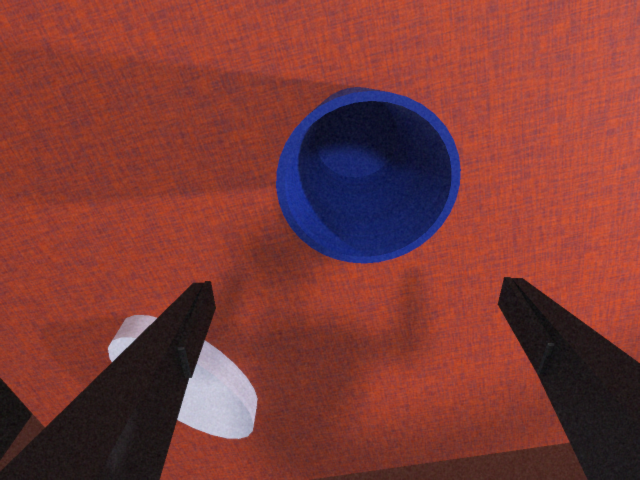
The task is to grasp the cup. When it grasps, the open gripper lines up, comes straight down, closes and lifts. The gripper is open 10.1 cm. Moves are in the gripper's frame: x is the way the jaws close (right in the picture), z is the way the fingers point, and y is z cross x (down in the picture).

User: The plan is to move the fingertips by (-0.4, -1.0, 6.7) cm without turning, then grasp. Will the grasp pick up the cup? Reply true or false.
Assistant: true

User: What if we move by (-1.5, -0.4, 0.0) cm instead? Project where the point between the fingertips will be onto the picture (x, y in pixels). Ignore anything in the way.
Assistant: (313, 284)

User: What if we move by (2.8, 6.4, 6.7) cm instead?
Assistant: (394, 311)
